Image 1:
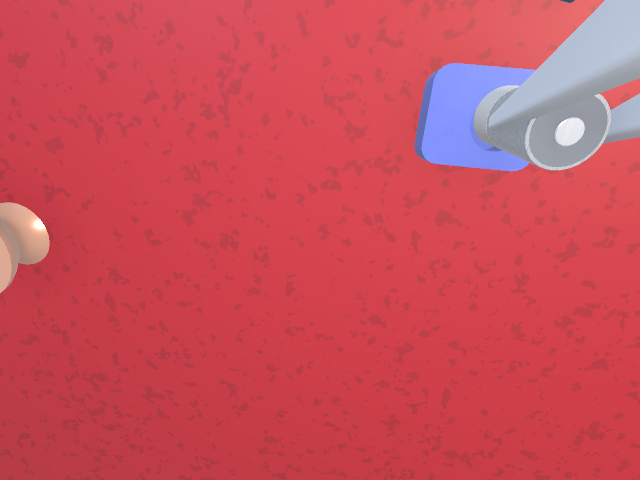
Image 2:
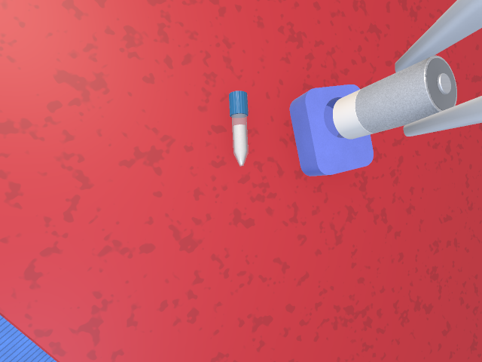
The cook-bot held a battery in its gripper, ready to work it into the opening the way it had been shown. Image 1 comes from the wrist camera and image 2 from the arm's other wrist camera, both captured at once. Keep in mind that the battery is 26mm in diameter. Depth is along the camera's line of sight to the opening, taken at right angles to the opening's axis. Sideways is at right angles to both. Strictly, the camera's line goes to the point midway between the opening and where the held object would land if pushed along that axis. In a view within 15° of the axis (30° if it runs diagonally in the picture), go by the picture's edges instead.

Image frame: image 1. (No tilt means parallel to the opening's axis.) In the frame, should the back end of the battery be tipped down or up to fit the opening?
up
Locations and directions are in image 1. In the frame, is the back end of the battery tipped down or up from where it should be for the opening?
down
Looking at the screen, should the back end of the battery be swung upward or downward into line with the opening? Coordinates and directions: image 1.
upward
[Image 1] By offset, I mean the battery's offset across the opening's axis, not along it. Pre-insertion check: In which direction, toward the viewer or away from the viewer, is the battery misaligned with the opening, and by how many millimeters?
Toward the viewer, 2 mm
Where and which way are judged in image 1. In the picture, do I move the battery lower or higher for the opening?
Move it lower in the picture.
